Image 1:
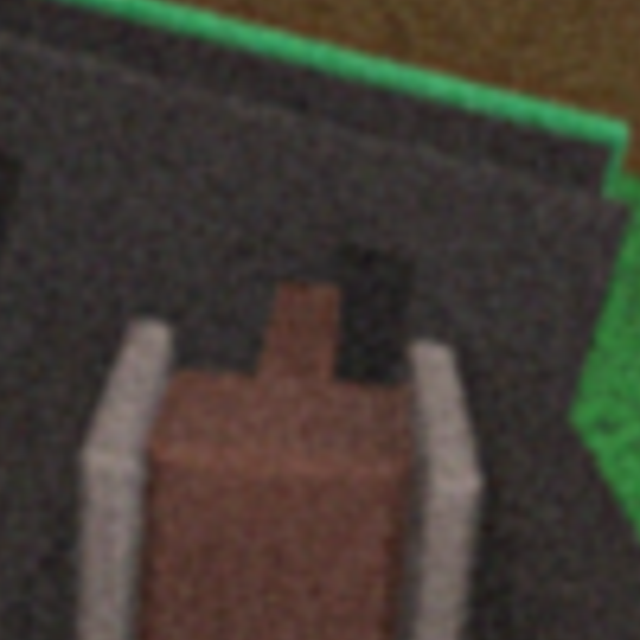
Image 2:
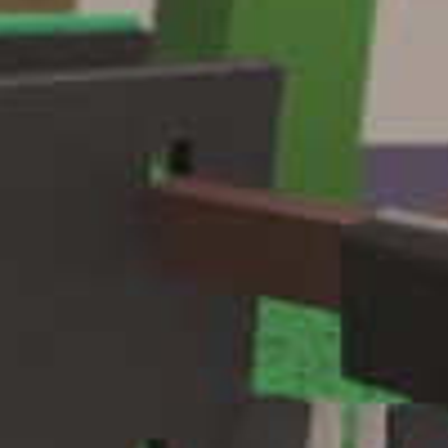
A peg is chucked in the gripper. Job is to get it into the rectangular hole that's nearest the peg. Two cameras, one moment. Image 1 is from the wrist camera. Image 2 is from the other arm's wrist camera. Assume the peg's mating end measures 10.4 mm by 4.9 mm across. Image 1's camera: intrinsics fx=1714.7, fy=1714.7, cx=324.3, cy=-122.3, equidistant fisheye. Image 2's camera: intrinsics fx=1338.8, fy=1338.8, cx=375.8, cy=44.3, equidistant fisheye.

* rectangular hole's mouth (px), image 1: (361, 320)
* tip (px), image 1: (306, 343)
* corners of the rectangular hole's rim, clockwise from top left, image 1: (341, 246), (416, 265), (380, 393), (307, 373)
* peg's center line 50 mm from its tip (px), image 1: (270, 570)
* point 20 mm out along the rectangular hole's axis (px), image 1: (338, 405)
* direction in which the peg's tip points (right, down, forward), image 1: [0.03, 0.01, 1.00]
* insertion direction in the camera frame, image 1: [0.10, -0.06, 0.99]
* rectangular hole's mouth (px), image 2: (172, 193)
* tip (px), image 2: (157, 222)
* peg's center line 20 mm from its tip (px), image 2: (300, 251)
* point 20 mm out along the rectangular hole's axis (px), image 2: (305, 235)
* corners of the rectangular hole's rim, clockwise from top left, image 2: (157, 146), (195, 141), (186, 237), (149, 245)
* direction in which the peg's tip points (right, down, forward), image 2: [-0.85, -0.08, 0.52]
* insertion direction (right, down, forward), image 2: [-0.81, -0.16, 0.56]
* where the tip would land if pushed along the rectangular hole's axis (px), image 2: (147, 219)
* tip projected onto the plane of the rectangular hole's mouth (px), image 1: (308, 336)
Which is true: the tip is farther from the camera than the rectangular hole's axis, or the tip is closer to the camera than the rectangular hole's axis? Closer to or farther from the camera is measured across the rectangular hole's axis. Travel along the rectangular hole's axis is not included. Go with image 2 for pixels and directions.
closer
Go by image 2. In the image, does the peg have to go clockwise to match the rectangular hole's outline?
Yes.
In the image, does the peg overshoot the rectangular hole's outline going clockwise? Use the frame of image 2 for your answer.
No.
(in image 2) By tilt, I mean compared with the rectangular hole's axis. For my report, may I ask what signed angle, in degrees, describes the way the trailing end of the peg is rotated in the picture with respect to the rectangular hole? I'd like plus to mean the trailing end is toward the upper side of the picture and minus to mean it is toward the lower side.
+6°
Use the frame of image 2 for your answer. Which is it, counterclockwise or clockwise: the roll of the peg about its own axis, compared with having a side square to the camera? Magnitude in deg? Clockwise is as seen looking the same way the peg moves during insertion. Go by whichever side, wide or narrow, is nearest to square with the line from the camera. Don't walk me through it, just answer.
counterclockwise, 26°
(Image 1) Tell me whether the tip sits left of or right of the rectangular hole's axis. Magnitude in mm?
left, 3.8 mm
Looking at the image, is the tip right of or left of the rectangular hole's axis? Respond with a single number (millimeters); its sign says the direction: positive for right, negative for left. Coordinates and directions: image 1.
-3.8
